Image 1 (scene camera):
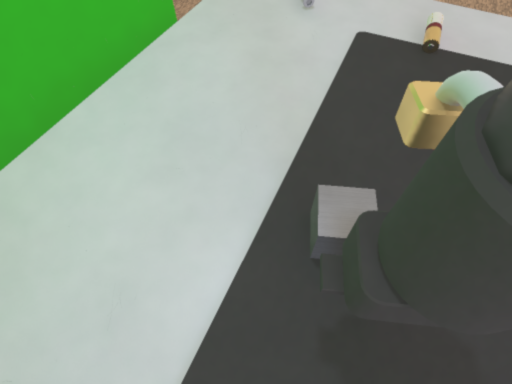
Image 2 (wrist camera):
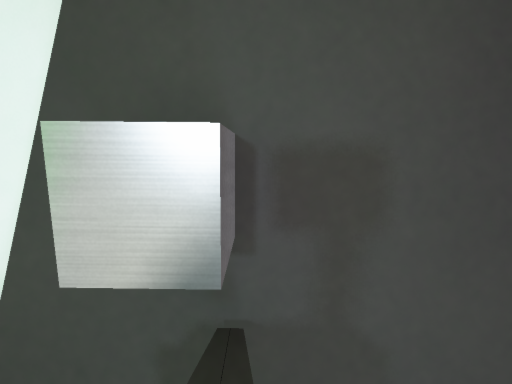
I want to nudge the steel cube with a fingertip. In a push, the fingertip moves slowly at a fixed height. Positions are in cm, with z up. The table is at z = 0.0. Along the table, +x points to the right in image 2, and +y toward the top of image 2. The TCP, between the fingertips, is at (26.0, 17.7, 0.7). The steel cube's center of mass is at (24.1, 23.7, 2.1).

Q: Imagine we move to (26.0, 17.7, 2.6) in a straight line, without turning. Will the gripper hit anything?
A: No.
